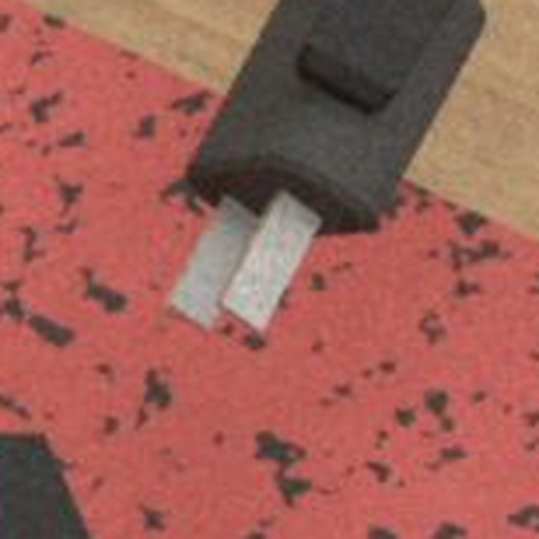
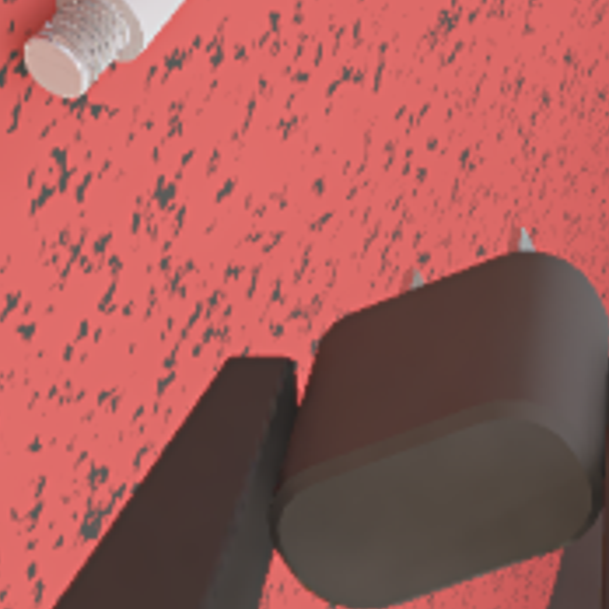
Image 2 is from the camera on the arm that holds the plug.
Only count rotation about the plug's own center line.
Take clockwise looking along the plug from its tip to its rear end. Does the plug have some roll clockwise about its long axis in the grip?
yes
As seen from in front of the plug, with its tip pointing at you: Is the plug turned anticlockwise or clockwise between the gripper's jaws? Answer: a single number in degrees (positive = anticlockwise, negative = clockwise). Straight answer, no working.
-23
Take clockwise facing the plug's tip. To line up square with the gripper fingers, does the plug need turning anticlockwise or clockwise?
anticlockwise
